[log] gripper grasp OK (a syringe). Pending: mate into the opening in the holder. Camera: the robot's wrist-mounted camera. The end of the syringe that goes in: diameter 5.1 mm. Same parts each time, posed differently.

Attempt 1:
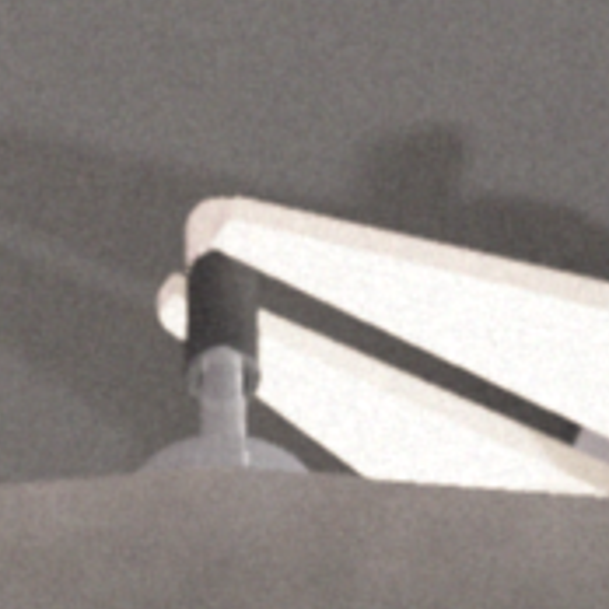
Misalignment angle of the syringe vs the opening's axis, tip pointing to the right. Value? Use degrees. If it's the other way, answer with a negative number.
0
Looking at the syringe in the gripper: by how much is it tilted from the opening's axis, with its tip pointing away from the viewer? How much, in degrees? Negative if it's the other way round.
0
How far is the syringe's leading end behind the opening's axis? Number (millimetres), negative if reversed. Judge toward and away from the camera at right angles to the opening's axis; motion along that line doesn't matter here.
-5.7
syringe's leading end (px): [221, 361]
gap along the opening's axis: 3.4 mm

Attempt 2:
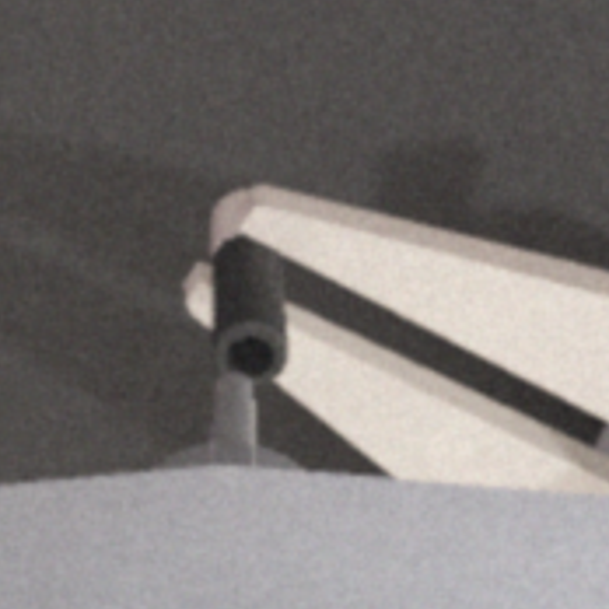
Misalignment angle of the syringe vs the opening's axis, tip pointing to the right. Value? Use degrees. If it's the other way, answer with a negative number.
2
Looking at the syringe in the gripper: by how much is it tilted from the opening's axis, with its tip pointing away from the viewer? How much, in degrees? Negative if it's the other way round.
2
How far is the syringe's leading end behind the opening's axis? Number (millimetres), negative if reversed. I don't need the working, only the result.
-1.0
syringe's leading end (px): [234, 387]
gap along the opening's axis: 7.4 mm

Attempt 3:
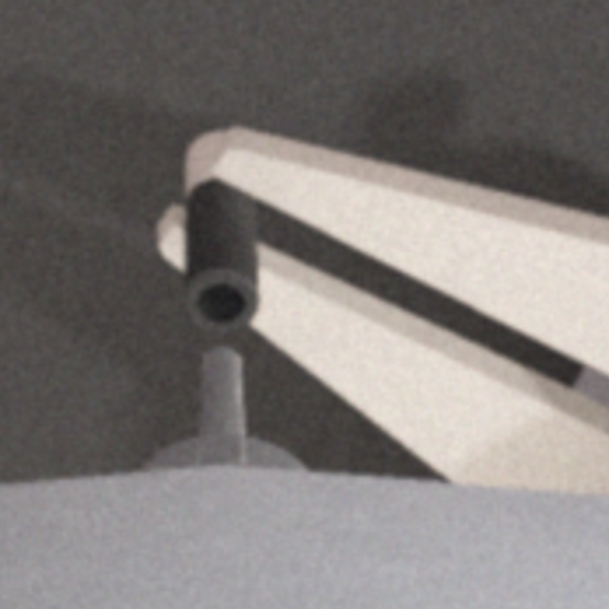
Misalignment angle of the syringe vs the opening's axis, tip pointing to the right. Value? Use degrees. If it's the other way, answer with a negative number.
0
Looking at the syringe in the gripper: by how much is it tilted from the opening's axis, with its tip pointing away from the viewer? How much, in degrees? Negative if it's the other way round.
0
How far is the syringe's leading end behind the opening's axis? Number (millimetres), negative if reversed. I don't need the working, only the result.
-0.1
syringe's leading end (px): [221, 361]
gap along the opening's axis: 10.9 mm

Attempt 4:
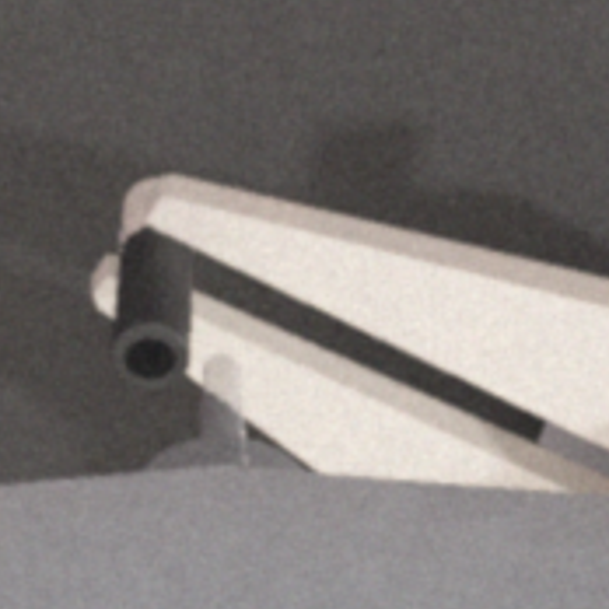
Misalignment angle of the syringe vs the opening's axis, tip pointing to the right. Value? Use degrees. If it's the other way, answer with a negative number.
0
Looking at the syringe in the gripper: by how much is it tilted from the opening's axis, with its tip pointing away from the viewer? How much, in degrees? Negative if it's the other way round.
0
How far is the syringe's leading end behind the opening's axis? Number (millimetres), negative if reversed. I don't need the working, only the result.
0.2
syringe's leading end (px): [221, 368]
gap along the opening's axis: 1.1 mm

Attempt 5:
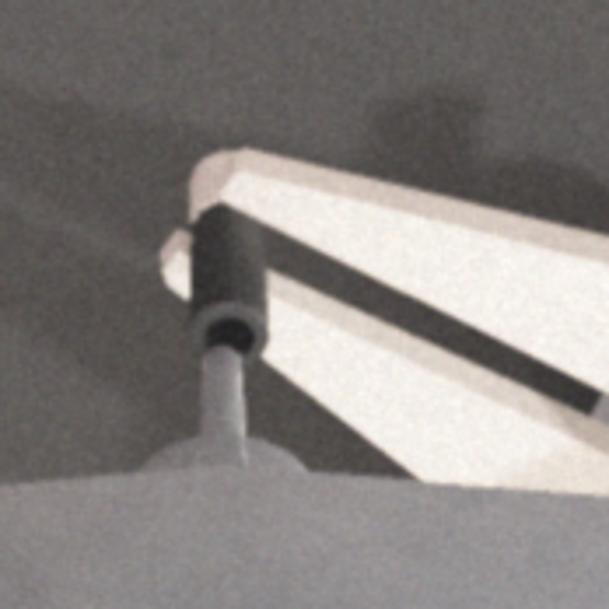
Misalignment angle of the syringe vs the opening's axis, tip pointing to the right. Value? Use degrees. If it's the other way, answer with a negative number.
0
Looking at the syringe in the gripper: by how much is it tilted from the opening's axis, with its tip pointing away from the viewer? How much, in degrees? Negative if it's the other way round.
0
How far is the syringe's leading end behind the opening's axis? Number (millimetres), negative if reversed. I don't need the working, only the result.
2.7
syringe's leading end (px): [221, 361]
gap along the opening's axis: 0.6 mm

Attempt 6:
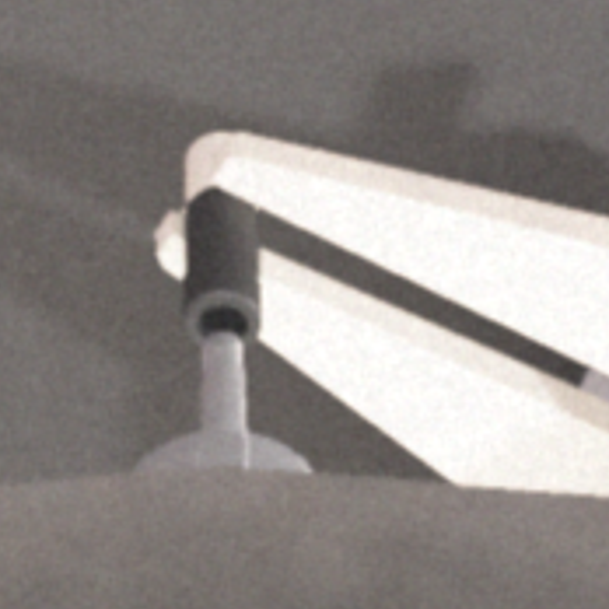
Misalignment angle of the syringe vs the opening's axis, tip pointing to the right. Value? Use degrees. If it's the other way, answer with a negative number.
0
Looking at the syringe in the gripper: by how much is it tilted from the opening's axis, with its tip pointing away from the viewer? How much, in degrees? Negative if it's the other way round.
0
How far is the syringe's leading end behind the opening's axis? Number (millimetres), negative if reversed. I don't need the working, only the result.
0.0
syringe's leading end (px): [222, 346]
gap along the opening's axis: 3.5 mm

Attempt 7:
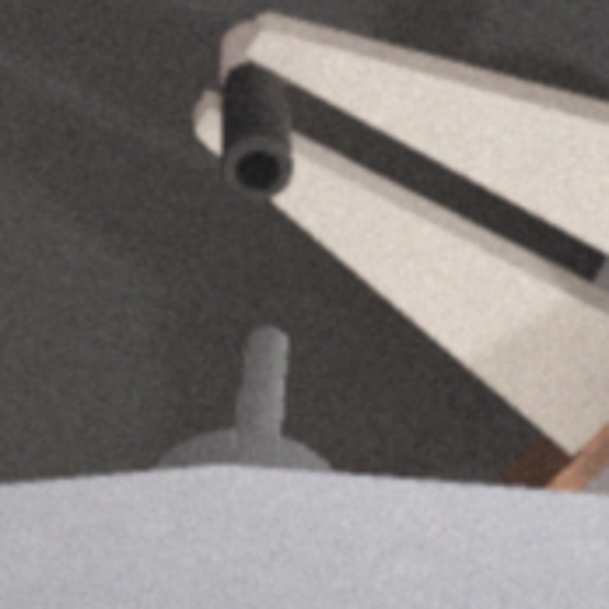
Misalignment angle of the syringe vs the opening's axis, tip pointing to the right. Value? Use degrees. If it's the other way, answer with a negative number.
7
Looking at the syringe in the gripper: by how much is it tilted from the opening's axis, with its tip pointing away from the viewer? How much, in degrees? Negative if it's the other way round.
-4
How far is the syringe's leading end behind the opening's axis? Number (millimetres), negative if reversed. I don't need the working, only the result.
3.6
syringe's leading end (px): [268, 340]
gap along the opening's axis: 29.9 mm
